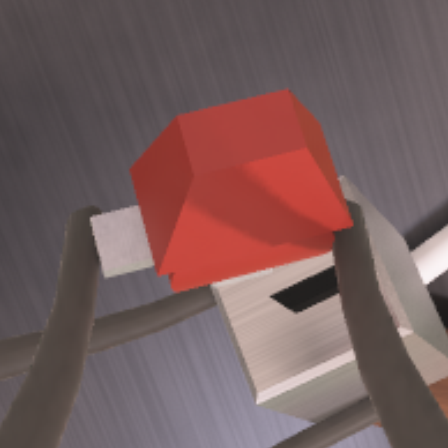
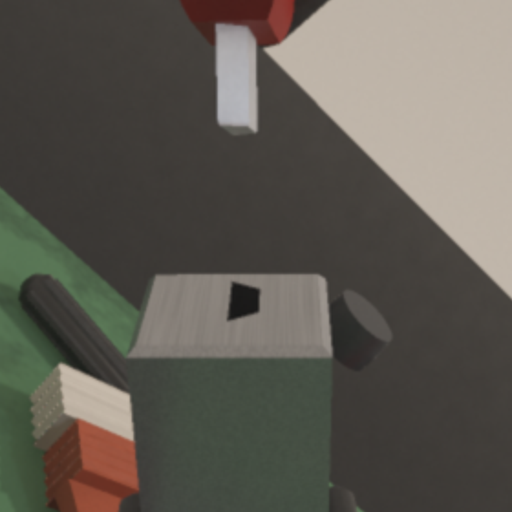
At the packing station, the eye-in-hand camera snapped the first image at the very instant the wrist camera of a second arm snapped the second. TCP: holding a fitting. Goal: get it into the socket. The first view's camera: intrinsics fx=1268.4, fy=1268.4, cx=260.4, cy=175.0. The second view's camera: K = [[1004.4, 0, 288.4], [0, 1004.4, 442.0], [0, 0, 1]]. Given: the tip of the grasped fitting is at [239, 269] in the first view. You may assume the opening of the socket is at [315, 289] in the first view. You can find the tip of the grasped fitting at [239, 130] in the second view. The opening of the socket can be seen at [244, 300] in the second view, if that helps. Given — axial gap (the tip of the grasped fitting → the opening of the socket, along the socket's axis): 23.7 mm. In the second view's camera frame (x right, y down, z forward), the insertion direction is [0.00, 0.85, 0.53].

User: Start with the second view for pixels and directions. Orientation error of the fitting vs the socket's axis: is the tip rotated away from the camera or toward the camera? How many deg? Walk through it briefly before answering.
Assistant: If it were straight, the fitting would be seen about 76° from end-on
It's seen about 96° from end-on
Its back end leans 96 - 76 = 20° away from the camera, so its tip points toward the camera
Answer: Toward, 20 degrees

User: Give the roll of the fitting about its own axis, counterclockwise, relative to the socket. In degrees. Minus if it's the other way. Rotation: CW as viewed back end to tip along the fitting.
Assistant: -5

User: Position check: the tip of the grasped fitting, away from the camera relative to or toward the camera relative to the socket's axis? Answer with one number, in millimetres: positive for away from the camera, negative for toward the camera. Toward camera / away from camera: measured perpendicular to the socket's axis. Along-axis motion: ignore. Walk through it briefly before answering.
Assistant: The second view: tip at [239, 130], socket at [244, 300]
The first view: tip at [239, 269], socket at [315, 289]
Let g be the gap along the axis, d the offset away from the second view's camera, and s the offset to the right in the second view
s ≈ 0.0 mm
In the second view it looks 20.2 mm out along the axis: 0.92 g + 0.4 d = 20.2
In the first view it looks 3.2 mm across the axis (down is positive): -0.87 d + 0.49 s = 3.2
Solving: g = 23.6 mm, d = -3.7 mm
Answer: -3.7

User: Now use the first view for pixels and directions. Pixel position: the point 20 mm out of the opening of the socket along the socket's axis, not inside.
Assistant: [274, 261]

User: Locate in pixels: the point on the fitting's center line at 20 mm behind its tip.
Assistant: [240, 209]

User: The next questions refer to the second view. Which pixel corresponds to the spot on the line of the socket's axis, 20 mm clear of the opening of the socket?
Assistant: [240, 152]

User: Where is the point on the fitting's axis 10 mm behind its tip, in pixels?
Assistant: [238, 41]

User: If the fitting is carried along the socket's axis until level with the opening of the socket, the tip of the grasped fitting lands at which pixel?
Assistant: [244, 312]

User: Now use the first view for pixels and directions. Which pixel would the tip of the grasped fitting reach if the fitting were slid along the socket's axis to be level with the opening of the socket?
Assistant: [292, 301]

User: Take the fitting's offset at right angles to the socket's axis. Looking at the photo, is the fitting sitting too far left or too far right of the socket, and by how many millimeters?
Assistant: Too far left, 3.4 mm
